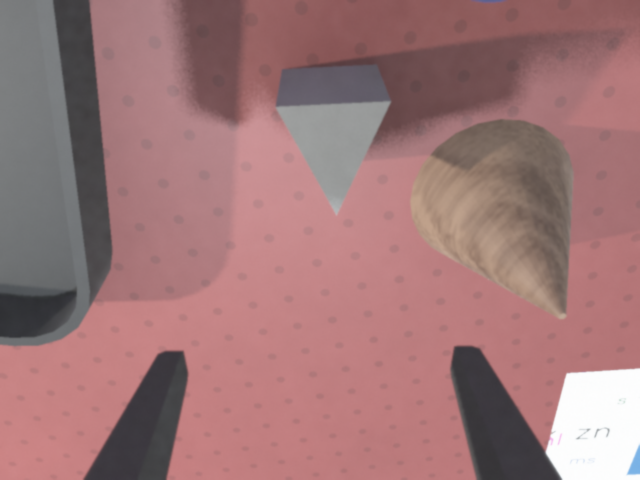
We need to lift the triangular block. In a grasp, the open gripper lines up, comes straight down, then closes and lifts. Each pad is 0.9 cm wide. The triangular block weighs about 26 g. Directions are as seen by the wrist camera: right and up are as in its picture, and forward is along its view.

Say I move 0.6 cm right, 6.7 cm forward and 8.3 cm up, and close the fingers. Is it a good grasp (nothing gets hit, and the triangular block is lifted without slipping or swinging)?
Yes

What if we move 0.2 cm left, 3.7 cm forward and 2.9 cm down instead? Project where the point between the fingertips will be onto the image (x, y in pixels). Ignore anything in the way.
(312, 430)

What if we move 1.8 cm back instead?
(319, 381)

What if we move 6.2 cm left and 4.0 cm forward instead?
(114, 329)

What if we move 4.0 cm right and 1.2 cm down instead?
(497, 414)
